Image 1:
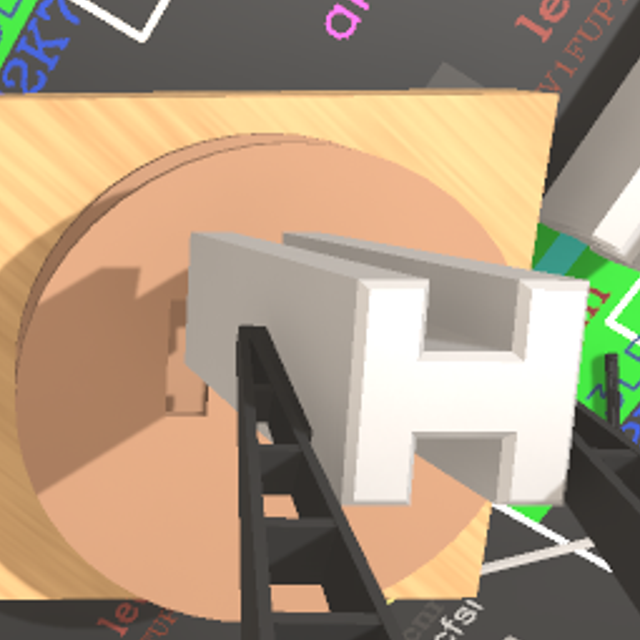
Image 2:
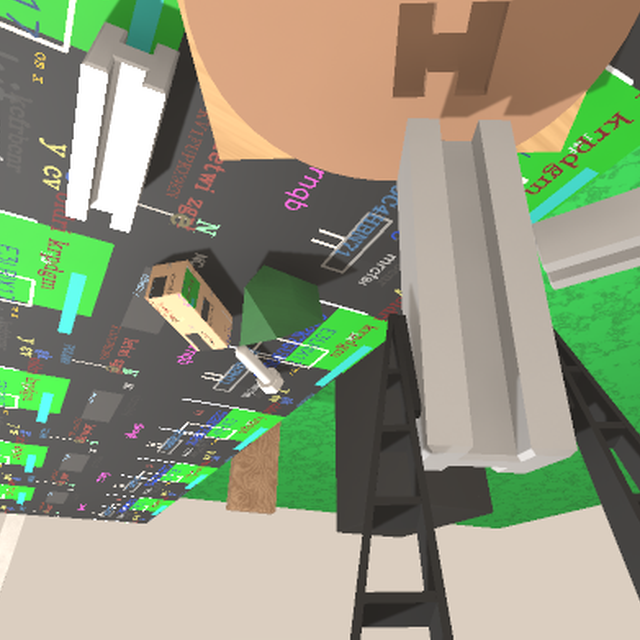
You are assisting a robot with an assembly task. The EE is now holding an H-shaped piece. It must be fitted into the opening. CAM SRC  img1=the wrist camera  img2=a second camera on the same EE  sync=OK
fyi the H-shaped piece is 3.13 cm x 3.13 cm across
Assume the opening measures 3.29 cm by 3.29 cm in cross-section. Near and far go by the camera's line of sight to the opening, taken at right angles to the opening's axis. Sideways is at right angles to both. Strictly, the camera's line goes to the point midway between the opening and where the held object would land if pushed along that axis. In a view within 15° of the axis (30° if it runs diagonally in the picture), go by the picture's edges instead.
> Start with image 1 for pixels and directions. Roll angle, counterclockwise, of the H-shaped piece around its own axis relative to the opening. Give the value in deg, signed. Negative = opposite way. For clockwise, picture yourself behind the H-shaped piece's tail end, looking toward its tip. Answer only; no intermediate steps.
-1
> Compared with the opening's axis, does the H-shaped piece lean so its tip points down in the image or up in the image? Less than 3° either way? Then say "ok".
Down
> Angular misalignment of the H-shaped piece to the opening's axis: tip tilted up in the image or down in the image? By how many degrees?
Down, 8°
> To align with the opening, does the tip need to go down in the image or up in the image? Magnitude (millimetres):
Down, 22.8 mm
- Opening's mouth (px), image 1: (229, 359)
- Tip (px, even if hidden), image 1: (251, 298)
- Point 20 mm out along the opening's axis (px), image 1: (247, 386)
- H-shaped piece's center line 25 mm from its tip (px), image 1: (287, 314)
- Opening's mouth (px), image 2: (446, 53)
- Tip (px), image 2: (448, 150)
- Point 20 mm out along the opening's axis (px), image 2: (456, 89)
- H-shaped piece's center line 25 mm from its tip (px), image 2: (455, 212)
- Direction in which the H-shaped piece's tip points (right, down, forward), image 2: [0.03, -0.86, 0.51]
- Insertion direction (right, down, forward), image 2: [-0.01, -0.78, 0.62]
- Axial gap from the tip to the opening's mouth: 21.3 mm
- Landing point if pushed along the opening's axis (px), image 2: (439, 111)
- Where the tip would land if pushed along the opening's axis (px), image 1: (231, 276)
